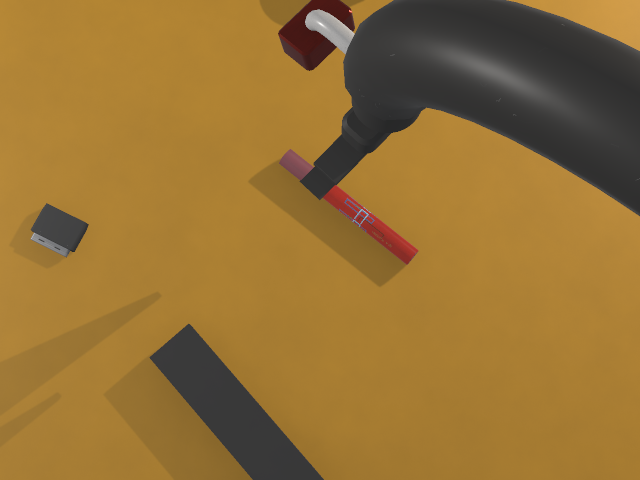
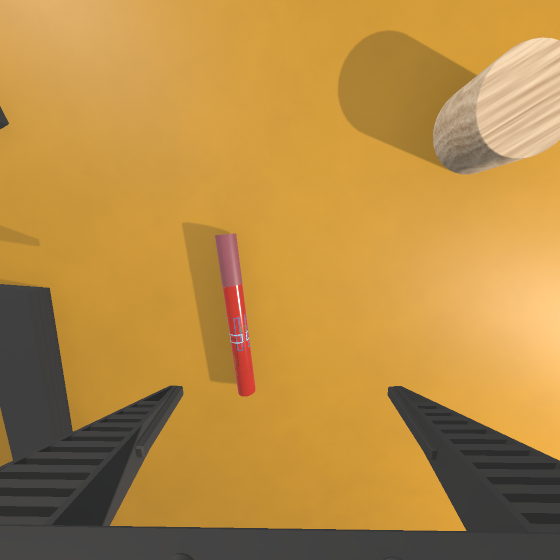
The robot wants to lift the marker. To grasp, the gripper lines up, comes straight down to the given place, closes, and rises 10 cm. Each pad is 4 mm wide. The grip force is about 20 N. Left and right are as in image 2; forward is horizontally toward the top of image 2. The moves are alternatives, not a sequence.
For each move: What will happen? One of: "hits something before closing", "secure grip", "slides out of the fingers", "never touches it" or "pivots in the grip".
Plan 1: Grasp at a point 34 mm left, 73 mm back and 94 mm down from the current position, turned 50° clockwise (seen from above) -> slides out of the fingers
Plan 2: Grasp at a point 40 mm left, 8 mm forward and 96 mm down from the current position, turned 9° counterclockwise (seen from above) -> secure grip
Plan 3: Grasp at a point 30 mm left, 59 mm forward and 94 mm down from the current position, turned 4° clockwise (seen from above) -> secure grip
